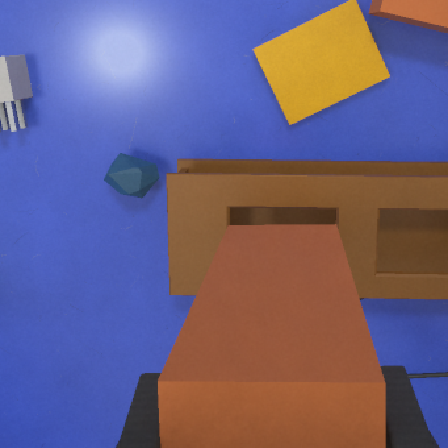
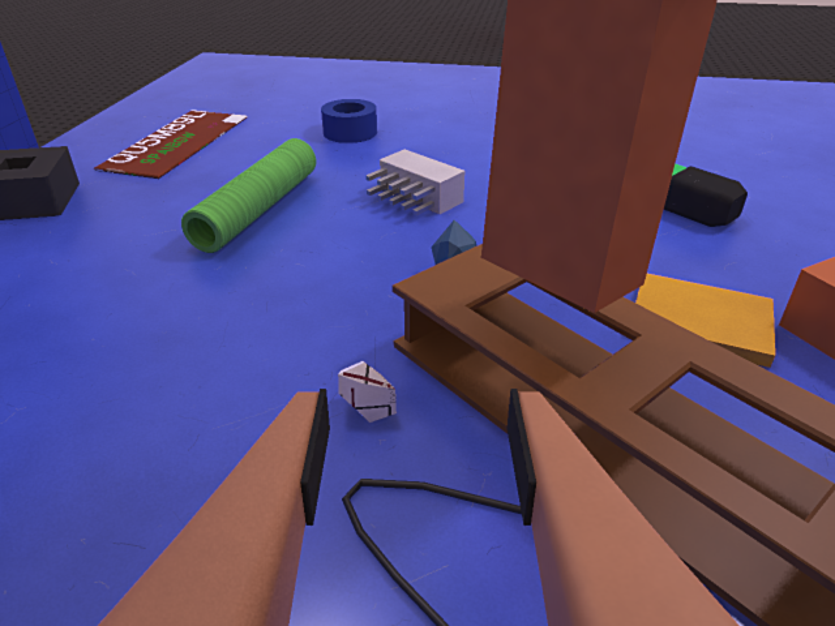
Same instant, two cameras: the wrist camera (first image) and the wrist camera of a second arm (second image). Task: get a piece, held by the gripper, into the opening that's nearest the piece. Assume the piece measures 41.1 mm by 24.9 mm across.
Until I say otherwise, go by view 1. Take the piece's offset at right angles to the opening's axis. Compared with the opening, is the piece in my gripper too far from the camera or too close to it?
It's too close to the camera.
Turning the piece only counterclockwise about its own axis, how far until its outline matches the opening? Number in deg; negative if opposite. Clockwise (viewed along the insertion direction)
-2
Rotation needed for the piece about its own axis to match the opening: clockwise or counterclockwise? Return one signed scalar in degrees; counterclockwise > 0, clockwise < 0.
-2
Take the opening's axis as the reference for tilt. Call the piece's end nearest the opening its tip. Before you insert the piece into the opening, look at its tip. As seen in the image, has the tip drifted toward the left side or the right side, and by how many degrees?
The right side, 2 degrees
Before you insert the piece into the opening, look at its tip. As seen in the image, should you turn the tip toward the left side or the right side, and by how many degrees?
The left side, 2 degrees
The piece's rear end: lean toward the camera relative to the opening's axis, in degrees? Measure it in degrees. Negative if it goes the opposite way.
5
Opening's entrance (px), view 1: (282, 241)
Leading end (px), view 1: (282, 256)
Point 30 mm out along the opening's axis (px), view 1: (283, 274)
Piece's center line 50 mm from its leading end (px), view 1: (279, 316)
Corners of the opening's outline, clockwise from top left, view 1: (229, 208), (336, 209), (334, 273), (229, 272)
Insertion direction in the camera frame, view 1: [0.02, -0.18, 0.98]
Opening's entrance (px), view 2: (550, 319)
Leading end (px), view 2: (560, 270)
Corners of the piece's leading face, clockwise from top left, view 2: (480, 257), (532, 236), (643, 284), (594, 313)
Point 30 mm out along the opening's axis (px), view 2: (563, 235)
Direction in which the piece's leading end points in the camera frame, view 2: [-0.04, 0.85, 0.52]
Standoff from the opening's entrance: 17.6 mm
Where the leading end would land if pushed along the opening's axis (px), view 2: (553, 318)
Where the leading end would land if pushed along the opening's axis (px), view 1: (282, 238)
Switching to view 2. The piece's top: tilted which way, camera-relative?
Away from the camera.
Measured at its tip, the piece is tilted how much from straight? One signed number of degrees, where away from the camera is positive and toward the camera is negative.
-5°
